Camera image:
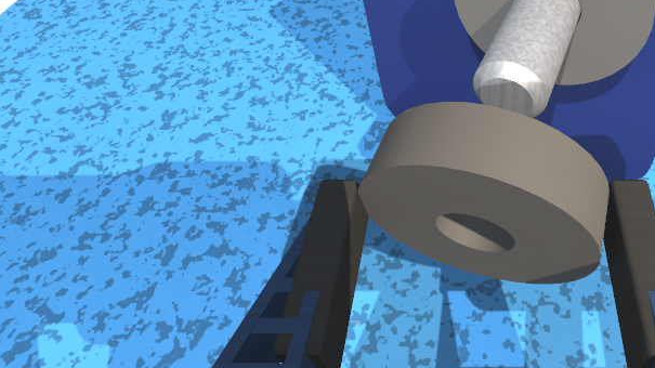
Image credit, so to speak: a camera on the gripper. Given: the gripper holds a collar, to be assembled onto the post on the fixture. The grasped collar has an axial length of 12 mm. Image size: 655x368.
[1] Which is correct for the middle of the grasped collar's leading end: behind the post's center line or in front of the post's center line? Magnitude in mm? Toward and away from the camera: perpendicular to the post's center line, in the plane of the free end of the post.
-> behind, 14.7 mm

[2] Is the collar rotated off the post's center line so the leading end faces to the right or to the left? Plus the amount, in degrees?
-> left, 5.4°

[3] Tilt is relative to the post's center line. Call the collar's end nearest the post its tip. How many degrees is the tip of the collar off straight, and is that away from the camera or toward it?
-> 5.0°, toward the camera

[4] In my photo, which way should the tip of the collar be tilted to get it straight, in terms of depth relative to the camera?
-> Away from the camera

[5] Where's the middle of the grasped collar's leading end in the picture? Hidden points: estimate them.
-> (492, 174)

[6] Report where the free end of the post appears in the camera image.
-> (506, 99)

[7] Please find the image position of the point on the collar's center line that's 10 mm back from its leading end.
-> (478, 222)

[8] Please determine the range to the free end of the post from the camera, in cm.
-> 8.3 cm

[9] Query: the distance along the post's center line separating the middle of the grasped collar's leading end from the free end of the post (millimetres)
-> 5.3 mm

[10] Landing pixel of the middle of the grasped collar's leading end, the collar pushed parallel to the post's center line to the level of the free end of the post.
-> (501, 153)
